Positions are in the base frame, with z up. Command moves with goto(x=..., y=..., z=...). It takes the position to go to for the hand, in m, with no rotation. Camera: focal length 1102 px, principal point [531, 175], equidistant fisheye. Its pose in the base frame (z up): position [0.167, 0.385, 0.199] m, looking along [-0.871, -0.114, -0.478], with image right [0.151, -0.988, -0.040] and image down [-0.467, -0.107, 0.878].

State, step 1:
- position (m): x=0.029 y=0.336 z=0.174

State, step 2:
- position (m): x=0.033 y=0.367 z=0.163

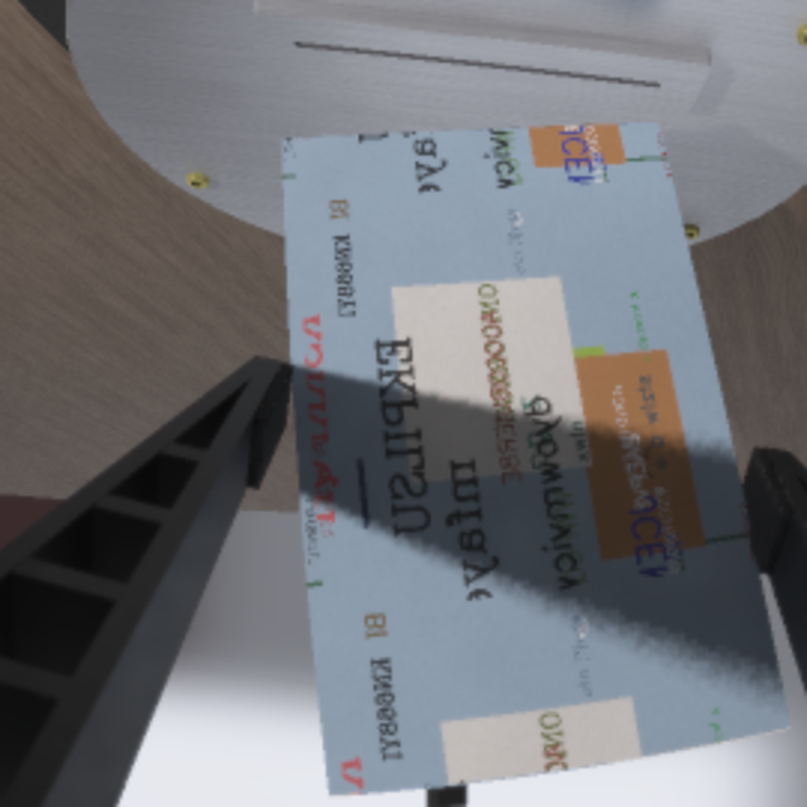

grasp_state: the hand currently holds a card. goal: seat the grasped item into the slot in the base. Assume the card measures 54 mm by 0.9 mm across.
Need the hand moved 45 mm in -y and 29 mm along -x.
goto(x=0.004, y=0.322, z=0.163)
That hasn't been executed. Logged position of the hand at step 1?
x=0.029 y=0.336 z=0.174
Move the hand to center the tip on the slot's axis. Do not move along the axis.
goto(x=0.033, y=0.367, z=0.163)
